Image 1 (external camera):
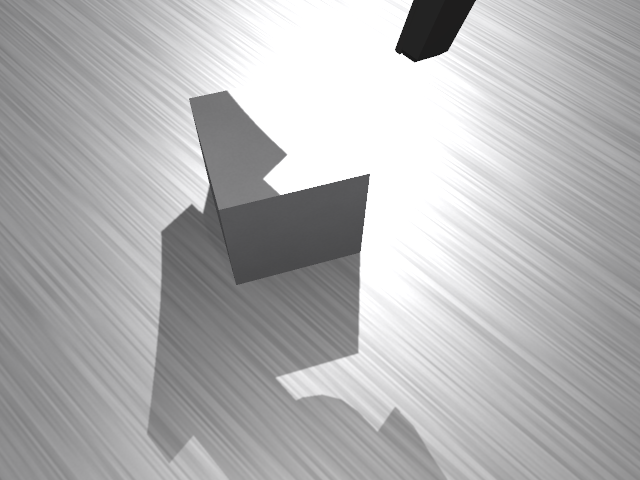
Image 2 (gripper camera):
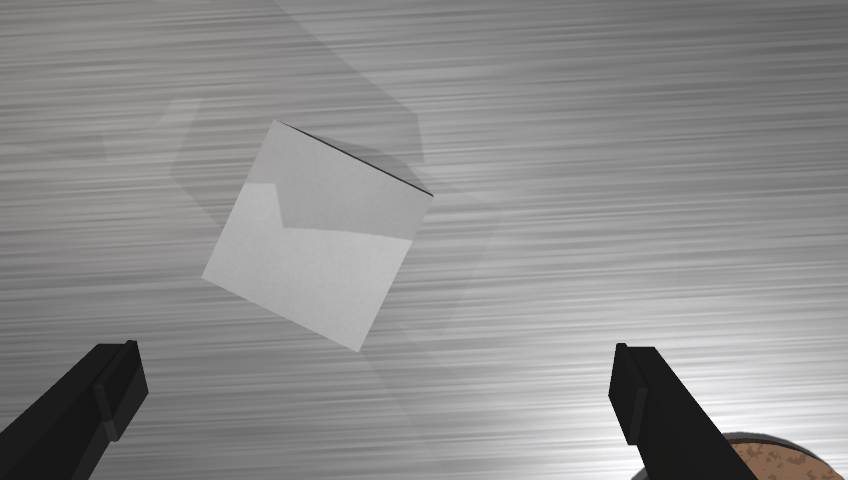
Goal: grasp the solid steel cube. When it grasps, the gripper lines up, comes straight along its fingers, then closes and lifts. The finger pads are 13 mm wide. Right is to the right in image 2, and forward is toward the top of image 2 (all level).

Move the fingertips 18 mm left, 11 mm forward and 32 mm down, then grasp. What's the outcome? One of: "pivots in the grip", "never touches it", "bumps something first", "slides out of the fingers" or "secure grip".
never touches it

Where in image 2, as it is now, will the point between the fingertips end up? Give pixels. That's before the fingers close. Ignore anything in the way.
[313, 285]

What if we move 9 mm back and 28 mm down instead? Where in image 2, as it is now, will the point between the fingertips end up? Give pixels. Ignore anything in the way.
[386, 370]

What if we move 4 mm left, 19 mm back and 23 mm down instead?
[368, 418]
